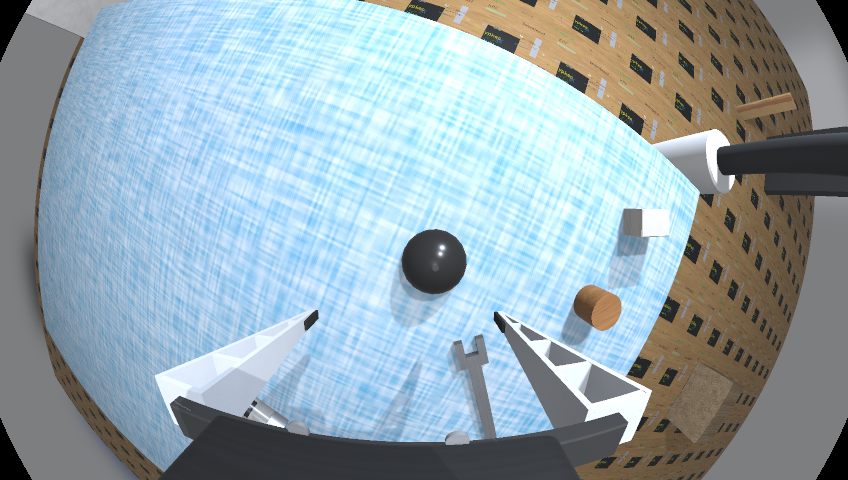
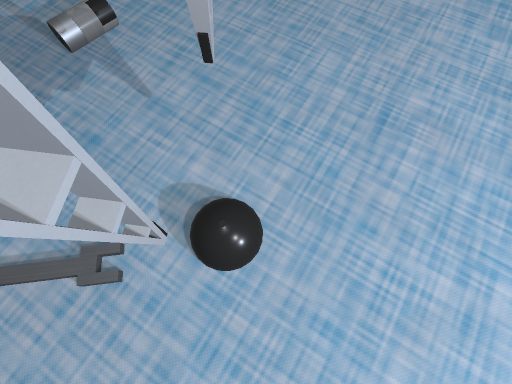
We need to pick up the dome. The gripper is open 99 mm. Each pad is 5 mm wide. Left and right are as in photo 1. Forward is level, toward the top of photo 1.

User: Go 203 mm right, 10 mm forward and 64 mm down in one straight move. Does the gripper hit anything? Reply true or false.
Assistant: false
